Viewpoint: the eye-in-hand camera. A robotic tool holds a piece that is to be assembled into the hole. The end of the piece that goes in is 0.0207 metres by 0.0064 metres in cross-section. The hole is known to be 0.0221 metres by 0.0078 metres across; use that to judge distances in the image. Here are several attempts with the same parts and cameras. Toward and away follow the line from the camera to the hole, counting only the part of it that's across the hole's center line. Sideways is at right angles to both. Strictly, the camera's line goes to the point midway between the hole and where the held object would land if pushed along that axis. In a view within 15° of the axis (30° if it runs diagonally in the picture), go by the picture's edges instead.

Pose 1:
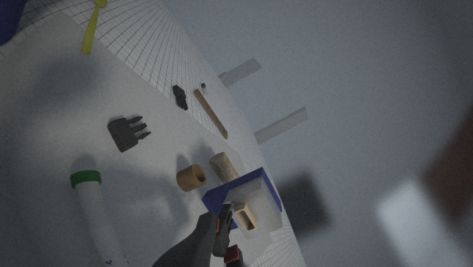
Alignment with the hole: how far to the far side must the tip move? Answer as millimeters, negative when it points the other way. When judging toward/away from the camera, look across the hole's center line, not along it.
5.5
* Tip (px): (228, 212)
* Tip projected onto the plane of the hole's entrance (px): (229, 211)

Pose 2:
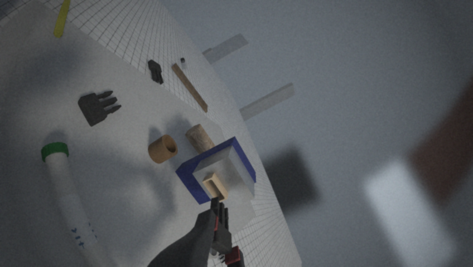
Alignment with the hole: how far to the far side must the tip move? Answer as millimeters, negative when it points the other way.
-4.7
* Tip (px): (219, 203)
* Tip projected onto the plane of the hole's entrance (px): (221, 197)

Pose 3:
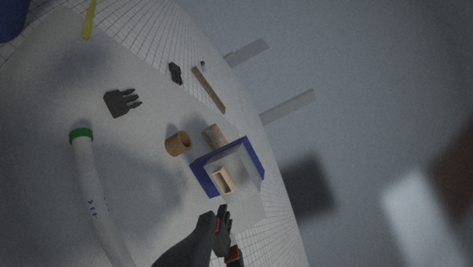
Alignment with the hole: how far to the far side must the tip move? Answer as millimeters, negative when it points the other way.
-12.6
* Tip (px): (226, 212)
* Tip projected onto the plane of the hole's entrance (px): (231, 199)

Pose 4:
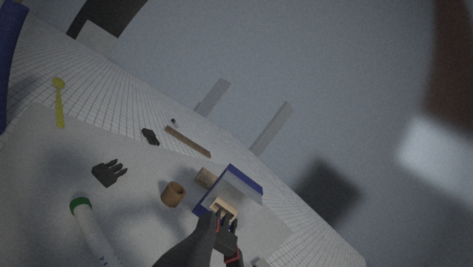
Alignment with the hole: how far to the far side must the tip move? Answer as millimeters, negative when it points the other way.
3.6
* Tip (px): (226, 215)
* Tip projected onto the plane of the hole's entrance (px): (228, 209)

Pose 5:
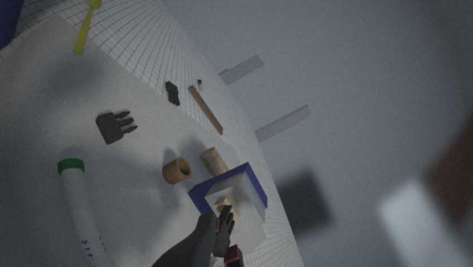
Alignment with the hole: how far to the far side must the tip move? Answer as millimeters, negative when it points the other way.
3.3
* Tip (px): (229, 213)
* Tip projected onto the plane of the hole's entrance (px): (230, 213)

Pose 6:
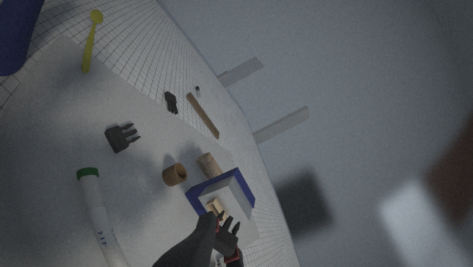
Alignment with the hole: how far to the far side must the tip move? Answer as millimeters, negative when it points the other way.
16.8
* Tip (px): (229, 218)
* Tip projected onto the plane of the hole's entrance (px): (234, 206)

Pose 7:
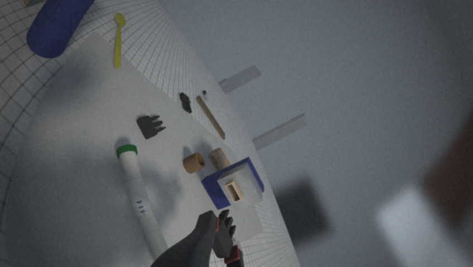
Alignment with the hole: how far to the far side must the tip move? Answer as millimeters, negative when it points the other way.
2.4
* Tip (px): (229, 218)
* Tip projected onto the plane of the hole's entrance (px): (238, 193)

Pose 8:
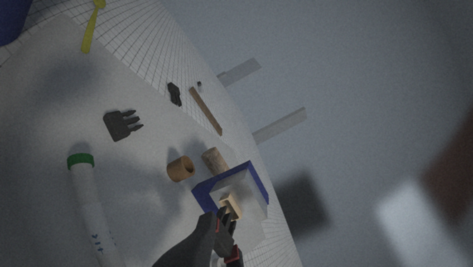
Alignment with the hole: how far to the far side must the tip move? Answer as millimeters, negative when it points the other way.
0.0
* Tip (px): (228, 214)
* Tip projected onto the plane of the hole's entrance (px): (230, 210)
